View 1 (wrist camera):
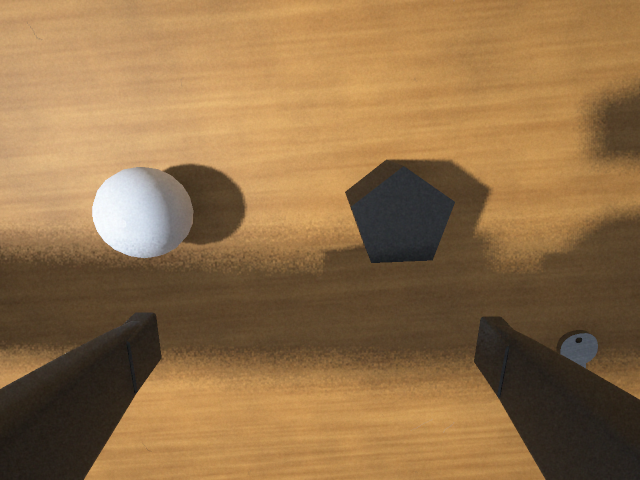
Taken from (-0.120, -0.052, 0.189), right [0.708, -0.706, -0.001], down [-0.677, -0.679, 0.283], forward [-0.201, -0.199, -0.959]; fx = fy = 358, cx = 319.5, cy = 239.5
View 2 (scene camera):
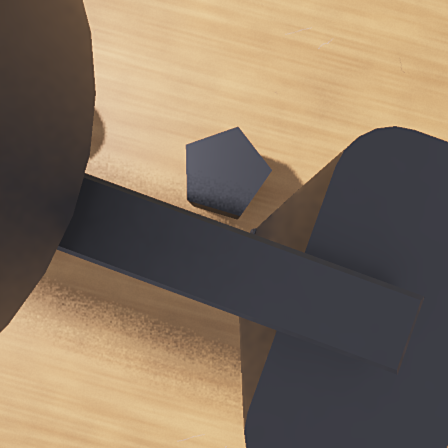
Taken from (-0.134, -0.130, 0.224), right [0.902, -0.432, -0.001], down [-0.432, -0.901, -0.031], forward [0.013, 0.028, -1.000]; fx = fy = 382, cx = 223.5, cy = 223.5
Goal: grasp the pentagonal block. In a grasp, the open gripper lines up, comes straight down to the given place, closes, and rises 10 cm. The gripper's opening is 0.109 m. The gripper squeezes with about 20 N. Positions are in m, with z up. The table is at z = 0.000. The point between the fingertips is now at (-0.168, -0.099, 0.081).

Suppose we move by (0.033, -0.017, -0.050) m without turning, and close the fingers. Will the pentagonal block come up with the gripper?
Yes.

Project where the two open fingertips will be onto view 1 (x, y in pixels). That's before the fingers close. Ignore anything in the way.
(277, 256) and (509, 259)
